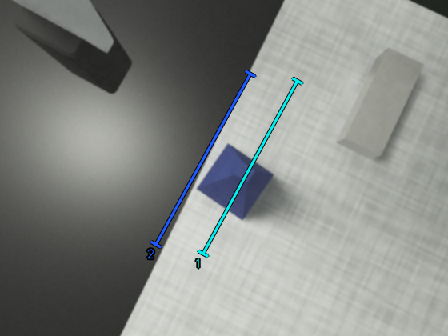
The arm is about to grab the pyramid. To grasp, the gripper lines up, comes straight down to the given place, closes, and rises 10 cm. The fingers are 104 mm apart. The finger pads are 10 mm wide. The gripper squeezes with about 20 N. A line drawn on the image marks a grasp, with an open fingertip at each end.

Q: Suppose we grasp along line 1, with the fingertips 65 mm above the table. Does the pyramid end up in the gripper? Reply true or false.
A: true
